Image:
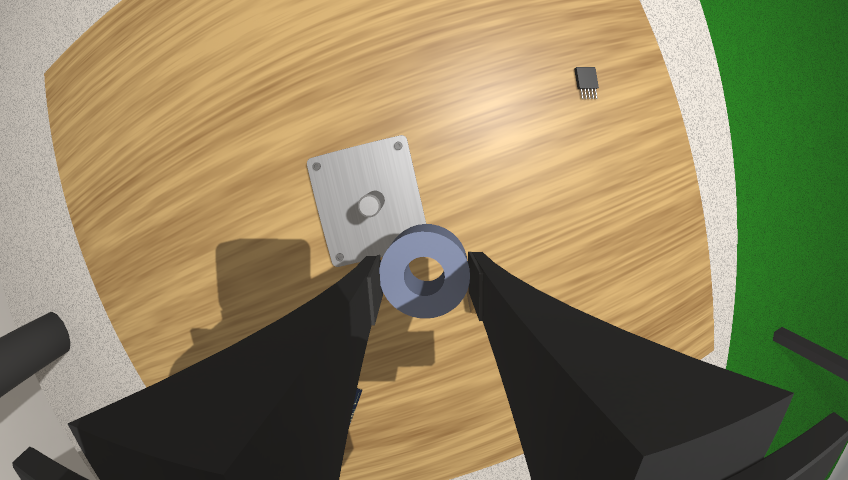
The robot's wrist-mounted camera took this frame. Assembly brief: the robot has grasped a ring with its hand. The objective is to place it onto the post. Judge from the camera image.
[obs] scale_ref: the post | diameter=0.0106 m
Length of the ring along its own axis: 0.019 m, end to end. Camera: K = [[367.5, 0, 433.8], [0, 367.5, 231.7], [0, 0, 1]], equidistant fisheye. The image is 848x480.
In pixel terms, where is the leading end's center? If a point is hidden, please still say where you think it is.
(426, 263)
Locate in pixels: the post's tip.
(368, 206)
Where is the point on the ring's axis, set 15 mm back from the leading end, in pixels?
(424, 273)
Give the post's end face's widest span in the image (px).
19 px
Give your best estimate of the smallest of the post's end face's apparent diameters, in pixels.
19 px
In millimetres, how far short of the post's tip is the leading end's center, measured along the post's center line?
Can't tell exactly when looking along the axis: about 0 to 14 mm. A side view would settle it.
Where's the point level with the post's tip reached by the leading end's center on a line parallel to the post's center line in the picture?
(425, 257)
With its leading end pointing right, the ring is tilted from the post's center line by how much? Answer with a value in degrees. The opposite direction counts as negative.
6
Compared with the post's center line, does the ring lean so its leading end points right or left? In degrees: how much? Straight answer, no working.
Right, 6 degrees
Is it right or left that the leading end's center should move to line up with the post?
Left
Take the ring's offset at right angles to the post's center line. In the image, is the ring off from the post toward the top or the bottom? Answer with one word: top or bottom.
bottom
